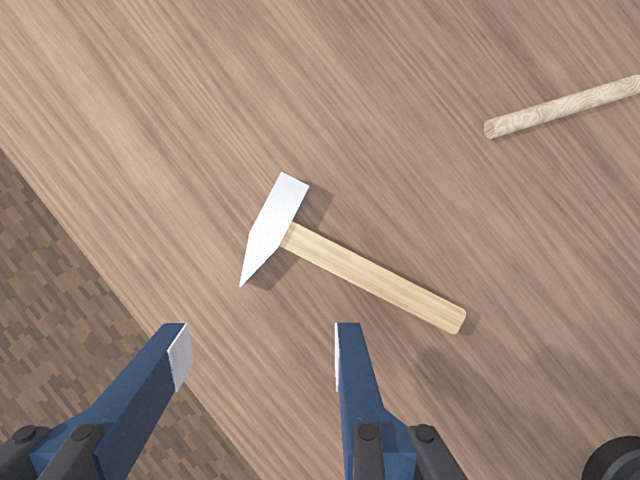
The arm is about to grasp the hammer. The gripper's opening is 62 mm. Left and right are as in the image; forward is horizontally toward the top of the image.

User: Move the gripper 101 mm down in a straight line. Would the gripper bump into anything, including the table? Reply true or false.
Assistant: false
